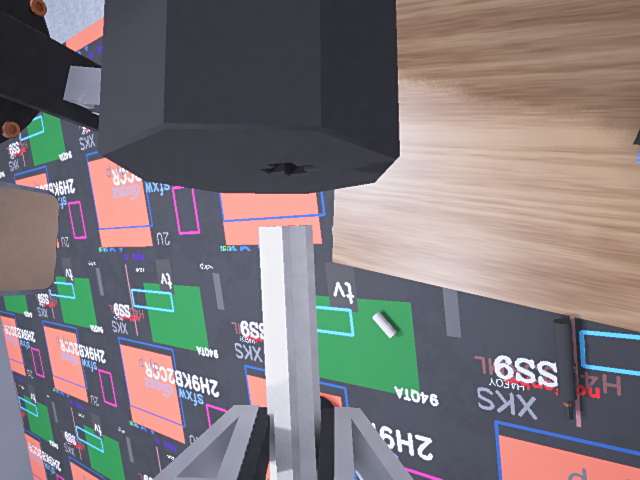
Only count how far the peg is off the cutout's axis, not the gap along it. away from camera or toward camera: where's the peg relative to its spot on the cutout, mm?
toward camera, 5 mm
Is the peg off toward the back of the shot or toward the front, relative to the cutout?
Toward the front
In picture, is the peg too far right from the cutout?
No
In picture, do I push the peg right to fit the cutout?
Yes
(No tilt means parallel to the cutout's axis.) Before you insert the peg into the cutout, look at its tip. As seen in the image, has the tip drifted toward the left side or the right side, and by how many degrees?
The left side, 3 degrees
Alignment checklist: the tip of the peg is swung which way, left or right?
left
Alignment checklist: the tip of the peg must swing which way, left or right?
right
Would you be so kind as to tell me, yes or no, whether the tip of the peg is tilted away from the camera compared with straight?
No
